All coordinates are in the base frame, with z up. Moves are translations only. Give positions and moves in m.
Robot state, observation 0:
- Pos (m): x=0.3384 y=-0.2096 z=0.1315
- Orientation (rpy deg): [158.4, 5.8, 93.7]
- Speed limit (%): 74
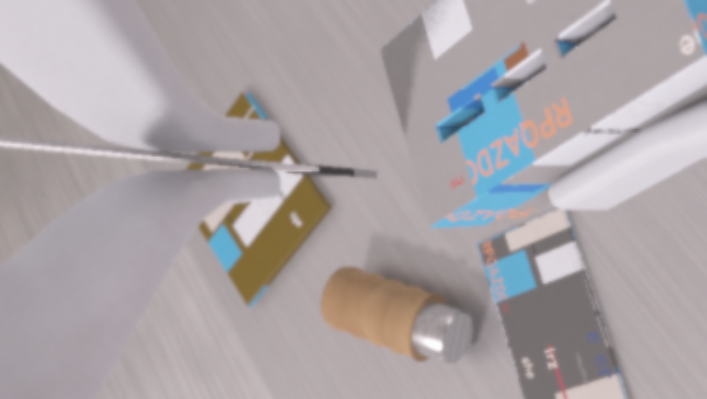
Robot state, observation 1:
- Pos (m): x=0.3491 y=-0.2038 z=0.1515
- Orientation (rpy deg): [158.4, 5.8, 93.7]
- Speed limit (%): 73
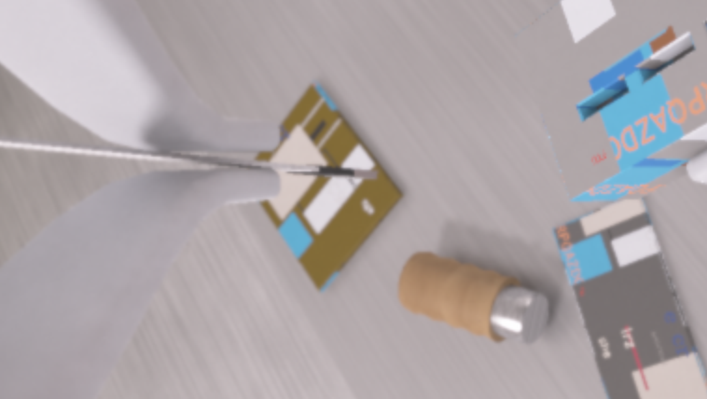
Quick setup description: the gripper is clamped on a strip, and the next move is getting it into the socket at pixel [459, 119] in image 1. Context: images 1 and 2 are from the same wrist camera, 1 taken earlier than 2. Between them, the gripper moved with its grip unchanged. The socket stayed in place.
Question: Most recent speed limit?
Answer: 73%
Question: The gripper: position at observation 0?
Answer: x=0.3384 y=-0.2096 z=0.1315
